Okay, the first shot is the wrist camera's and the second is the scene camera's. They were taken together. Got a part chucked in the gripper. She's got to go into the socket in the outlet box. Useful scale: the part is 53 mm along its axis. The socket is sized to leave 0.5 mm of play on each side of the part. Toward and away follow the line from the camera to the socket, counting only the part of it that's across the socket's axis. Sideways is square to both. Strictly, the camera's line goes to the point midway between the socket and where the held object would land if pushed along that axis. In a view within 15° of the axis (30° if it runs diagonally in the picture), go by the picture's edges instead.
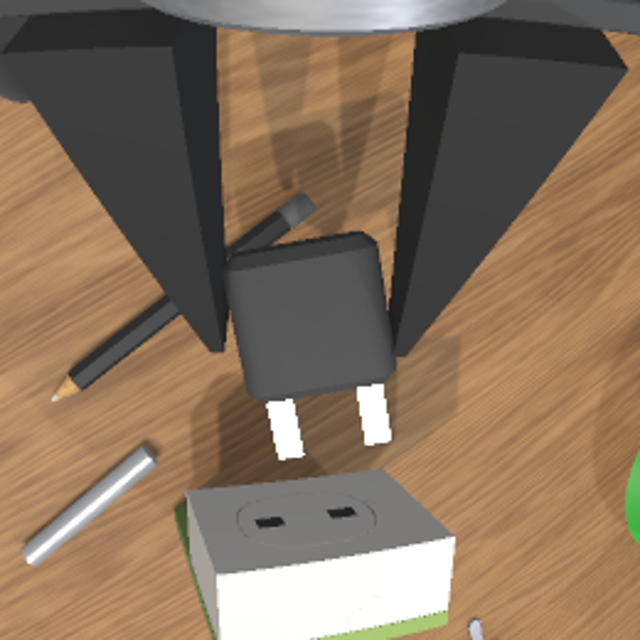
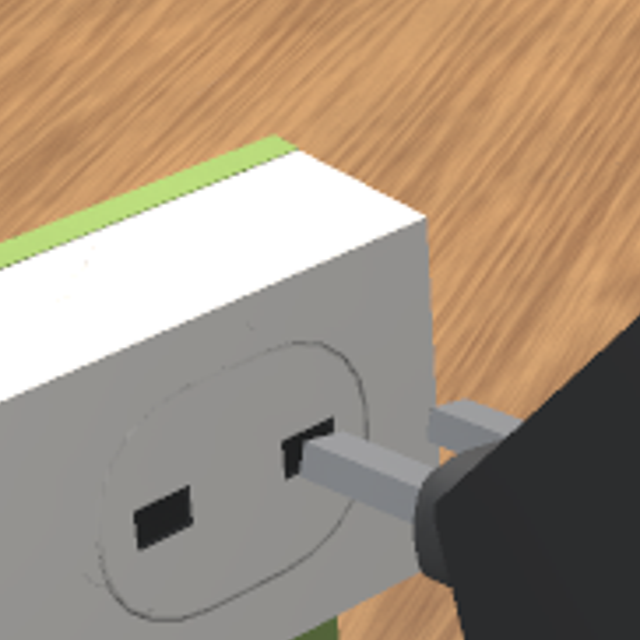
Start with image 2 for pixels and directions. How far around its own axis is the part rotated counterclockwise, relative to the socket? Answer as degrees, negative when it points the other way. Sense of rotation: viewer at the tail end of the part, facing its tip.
-18

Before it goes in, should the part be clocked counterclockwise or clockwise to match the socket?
counterclockwise

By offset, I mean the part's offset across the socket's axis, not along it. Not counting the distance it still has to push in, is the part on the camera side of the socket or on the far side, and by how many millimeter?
On the camera side, 16.3 mm.

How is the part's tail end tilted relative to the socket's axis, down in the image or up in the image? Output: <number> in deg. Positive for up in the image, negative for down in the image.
8

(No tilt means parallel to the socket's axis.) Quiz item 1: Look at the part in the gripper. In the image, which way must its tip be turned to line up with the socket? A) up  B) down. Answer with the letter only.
A

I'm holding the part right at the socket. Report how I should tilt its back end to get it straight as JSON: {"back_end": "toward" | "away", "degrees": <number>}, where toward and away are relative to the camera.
{"back_end": "toward", "degrees": 8}

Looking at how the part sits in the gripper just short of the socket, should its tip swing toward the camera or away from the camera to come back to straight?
Its tip should swing 8° away from the camera.
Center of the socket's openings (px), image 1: (306, 517)
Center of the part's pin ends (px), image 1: (335, 448)
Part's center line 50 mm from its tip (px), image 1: (299, 254)
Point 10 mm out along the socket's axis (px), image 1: (306, 487)
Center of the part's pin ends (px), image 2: (382, 434)
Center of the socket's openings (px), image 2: (237, 482)
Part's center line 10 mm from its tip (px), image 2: (454, 463)
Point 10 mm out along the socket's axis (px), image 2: (287, 516)
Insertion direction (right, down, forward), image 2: [-0.64, -0.39, 0.66]
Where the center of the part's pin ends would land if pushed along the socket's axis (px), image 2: (218, 333)
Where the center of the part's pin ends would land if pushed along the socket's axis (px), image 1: (332, 552)
